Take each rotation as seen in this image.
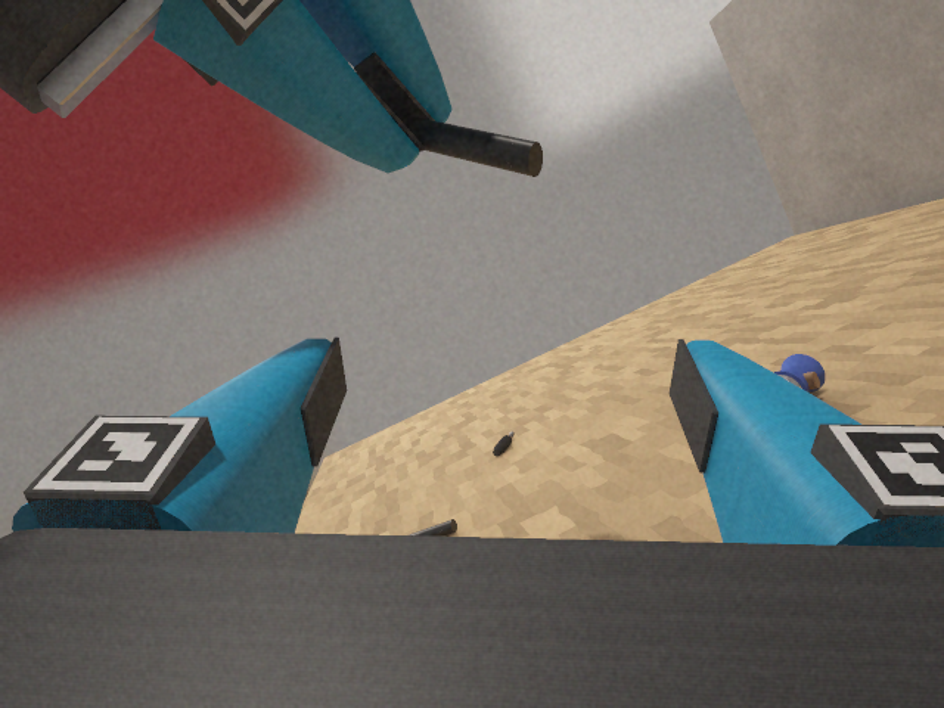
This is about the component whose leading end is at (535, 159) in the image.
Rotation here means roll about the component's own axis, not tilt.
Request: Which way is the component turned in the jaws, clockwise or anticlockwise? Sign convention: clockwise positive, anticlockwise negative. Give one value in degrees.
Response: 20

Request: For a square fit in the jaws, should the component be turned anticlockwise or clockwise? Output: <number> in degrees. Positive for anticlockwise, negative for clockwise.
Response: 20
